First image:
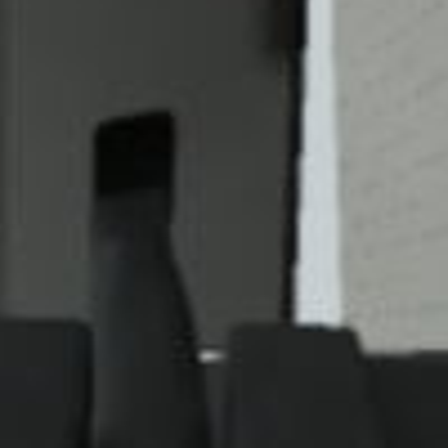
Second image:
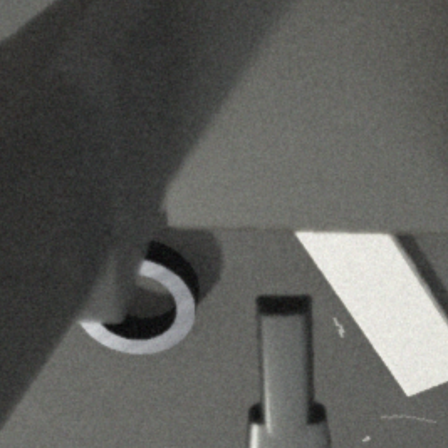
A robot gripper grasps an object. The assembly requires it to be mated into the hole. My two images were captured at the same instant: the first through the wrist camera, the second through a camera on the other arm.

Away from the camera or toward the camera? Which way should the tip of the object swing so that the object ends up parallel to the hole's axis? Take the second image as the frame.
away
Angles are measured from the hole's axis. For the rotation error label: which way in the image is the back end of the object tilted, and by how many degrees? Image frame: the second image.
Right, 3°
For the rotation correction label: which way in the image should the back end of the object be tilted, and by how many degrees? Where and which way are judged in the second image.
Left, 3°
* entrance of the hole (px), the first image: (134,169)
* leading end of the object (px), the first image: (127,244)
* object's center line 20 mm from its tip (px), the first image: (136,356)
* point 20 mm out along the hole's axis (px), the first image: (128,277)
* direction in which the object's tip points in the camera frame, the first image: [-0.02, -0.34, 0.94]
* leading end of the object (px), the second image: (283,305)
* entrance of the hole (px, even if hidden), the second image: (287,196)
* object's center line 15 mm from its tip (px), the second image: (286,410)
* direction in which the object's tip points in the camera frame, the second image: [-0.02, -0.92, -0.38]
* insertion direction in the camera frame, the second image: [0.03, -0.94, -0.35]
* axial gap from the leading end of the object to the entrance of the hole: 14 mm
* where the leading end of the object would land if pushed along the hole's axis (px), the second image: (284,197)
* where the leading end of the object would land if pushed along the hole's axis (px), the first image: (131,173)
